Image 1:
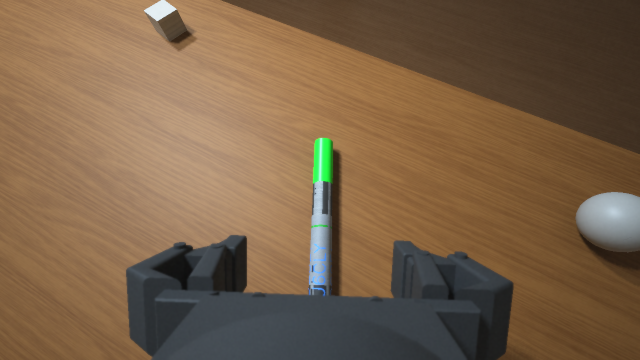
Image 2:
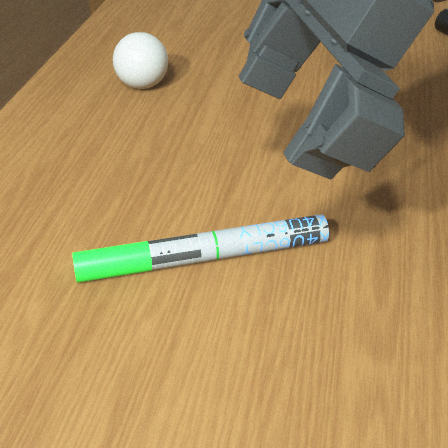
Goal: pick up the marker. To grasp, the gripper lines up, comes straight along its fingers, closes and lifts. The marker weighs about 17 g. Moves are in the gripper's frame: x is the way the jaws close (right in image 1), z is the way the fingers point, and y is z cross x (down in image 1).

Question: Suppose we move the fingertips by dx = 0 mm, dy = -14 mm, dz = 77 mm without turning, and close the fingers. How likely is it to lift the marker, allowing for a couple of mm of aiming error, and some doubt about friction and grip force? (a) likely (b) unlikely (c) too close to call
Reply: c

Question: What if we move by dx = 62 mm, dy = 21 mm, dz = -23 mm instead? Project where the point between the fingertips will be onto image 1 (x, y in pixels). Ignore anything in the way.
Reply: [472, 345]

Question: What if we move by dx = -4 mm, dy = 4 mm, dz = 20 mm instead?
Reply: [313, 255]

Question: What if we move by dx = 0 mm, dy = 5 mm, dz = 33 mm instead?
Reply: [320, 248]

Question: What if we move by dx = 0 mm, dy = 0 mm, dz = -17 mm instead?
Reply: [318, 280]
